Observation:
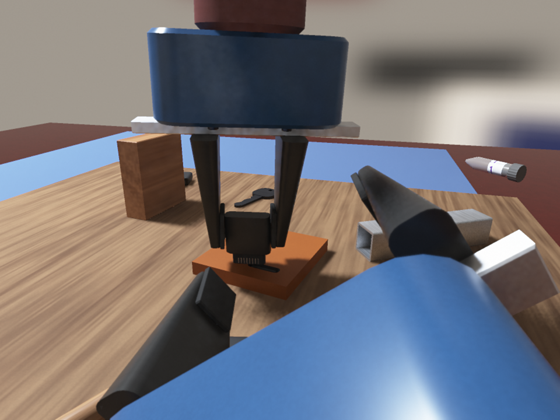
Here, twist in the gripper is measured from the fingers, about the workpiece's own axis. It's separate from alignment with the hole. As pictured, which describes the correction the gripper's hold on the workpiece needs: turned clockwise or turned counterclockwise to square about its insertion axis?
It needs to be turned counterclockwise.

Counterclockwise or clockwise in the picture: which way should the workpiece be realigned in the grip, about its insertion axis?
counterclockwise

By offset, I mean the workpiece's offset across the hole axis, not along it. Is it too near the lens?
No

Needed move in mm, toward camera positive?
6 mm

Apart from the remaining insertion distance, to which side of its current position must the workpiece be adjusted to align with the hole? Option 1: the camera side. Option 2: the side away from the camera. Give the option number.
1

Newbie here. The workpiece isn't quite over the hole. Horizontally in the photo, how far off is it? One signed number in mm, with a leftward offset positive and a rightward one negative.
+8 mm

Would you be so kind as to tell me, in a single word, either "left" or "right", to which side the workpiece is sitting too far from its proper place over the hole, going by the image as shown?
left

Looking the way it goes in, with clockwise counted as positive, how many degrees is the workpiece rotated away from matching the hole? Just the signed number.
-18
